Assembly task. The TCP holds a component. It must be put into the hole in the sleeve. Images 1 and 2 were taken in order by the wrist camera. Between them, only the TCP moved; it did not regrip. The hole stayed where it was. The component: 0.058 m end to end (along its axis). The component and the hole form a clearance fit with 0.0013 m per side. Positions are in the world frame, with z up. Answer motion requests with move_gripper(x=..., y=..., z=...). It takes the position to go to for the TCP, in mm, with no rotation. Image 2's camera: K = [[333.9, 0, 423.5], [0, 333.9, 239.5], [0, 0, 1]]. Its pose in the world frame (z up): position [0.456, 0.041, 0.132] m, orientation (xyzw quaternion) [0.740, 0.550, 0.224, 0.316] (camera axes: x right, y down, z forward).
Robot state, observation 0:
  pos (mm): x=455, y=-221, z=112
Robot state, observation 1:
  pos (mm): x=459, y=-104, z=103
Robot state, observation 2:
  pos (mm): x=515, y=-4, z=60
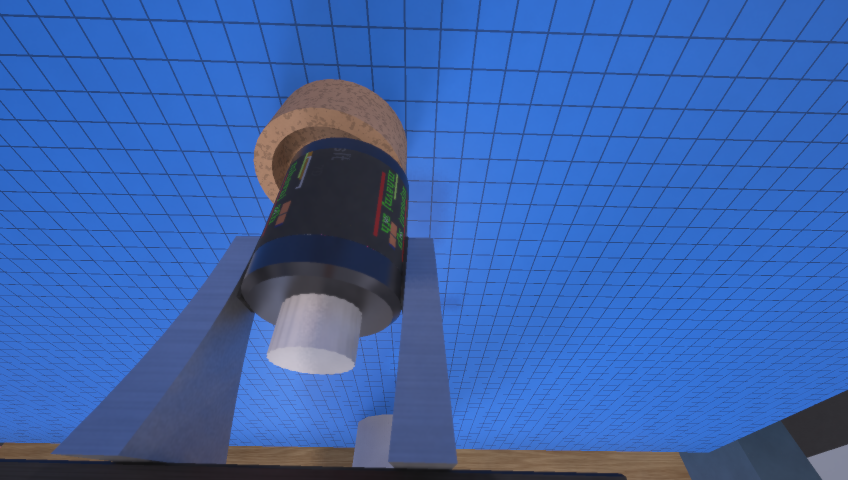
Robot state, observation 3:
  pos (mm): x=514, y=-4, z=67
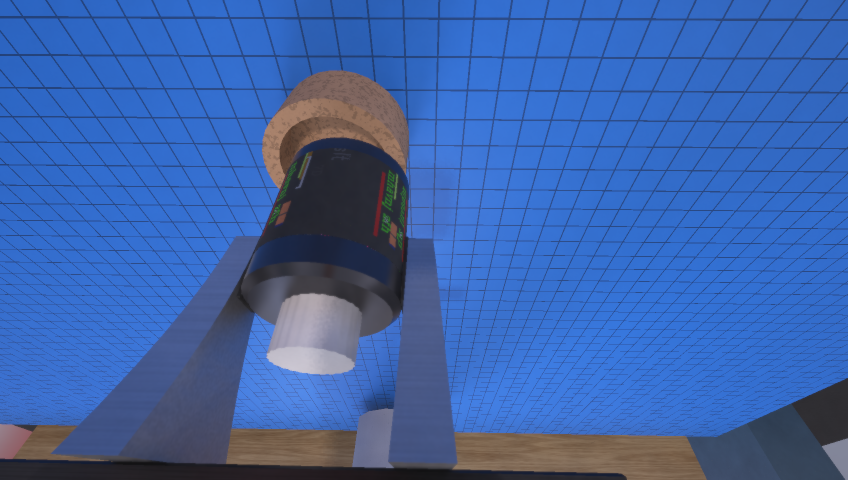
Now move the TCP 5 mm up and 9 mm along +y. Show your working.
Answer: Now at x=514, y=-4, z=67
Move by x=0, y=9, z=5
x: 514 + 0 = 514
y: -4 + 9 = 5
z: 67 + 5 = 72
=> move_gripper(x=514, y=5, z=72)
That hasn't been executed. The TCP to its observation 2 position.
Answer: move_gripper(x=515, y=-4, z=60)
